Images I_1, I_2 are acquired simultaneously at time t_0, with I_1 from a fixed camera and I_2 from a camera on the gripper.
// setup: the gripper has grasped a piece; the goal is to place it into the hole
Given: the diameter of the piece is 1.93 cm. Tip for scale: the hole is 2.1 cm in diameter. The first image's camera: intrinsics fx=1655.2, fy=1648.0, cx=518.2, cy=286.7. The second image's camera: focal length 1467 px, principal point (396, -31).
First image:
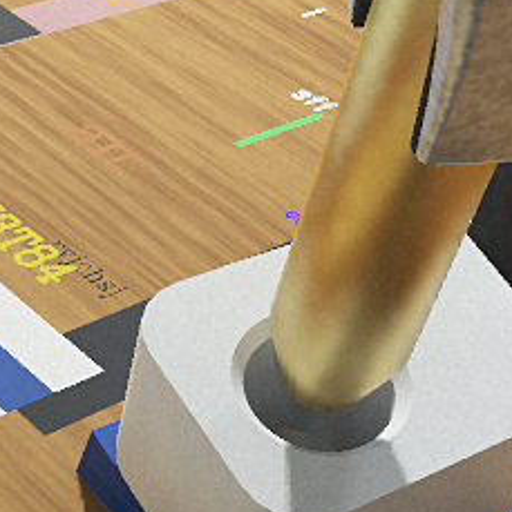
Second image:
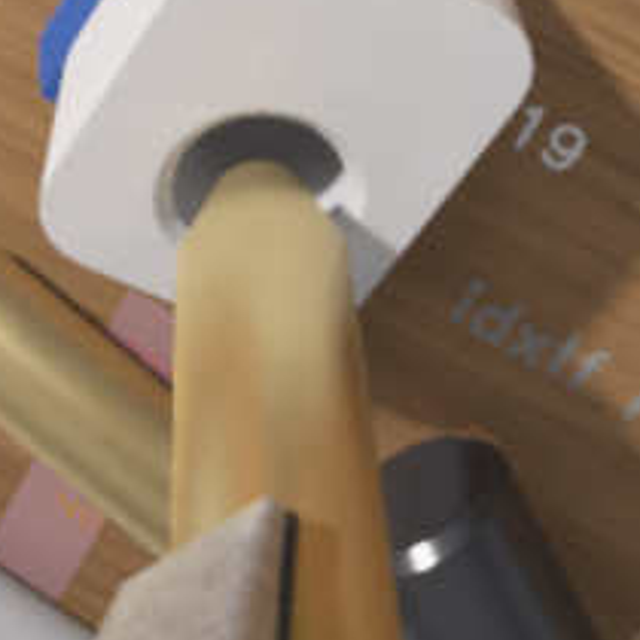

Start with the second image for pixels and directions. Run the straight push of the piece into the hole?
Yes. It's lined up and straight, so guide it straight in.
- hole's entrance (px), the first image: (323, 379)
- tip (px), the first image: (322, 377)
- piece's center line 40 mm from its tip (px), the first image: (400, 180)
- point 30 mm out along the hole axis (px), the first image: (374, 231)
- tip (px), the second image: (258, 200)
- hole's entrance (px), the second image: (260, 198)
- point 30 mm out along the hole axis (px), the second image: (263, 382)
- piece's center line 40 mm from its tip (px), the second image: (275, 466)
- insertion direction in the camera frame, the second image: [-0.09, -0.48, 0.87]
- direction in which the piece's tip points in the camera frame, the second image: [-0.12, -0.49, 0.86]
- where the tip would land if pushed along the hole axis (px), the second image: (258, 198)
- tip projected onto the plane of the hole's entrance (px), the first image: (322, 379)
